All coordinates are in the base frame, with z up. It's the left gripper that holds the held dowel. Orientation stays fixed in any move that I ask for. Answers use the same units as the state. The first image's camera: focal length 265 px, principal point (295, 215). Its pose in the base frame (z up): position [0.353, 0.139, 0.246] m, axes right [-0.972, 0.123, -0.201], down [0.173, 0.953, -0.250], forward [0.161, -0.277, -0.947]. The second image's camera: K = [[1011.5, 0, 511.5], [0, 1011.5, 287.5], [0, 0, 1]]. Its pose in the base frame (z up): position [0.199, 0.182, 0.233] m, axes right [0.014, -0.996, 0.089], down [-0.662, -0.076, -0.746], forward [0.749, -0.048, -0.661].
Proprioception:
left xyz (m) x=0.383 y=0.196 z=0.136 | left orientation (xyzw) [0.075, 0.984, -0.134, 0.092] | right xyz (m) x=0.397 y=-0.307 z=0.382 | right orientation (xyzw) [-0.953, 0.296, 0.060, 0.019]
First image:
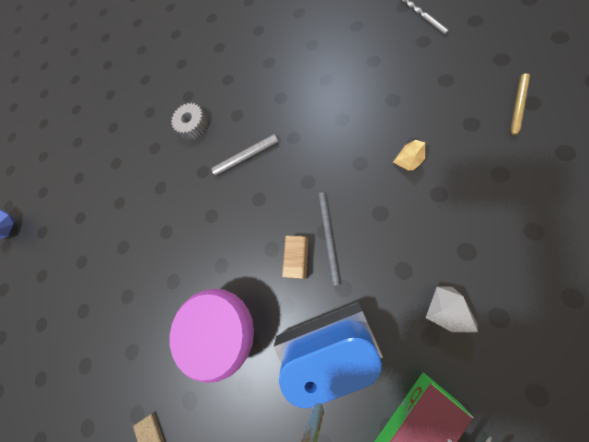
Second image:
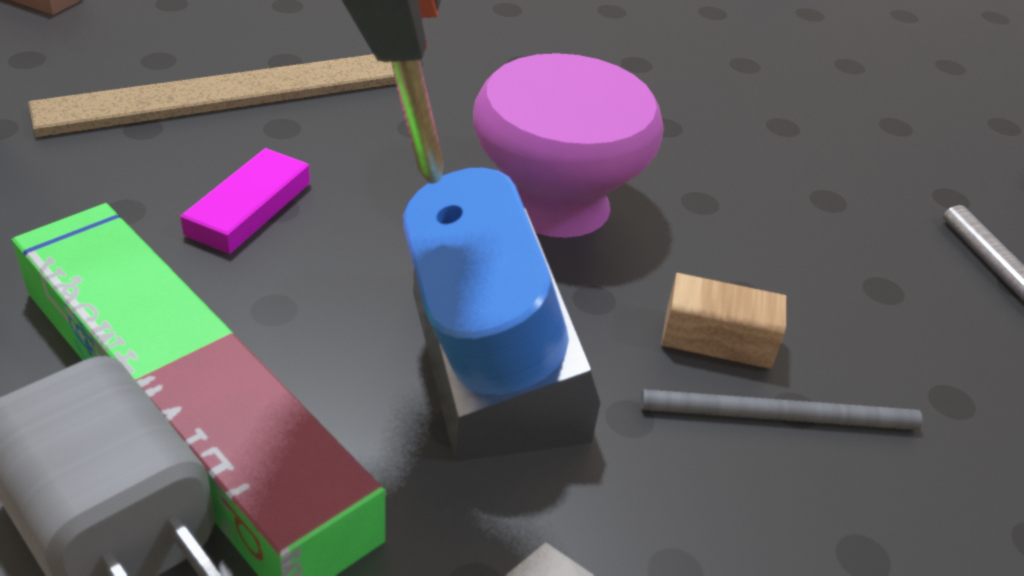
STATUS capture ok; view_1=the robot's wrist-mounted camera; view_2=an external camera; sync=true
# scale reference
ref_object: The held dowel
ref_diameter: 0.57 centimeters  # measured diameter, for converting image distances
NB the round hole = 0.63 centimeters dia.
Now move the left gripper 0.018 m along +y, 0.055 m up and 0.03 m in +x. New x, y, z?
x=0.413 y=0.214 z=0.191
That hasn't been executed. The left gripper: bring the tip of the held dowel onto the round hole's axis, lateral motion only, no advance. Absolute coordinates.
x=0.387 y=0.197 z=0.136
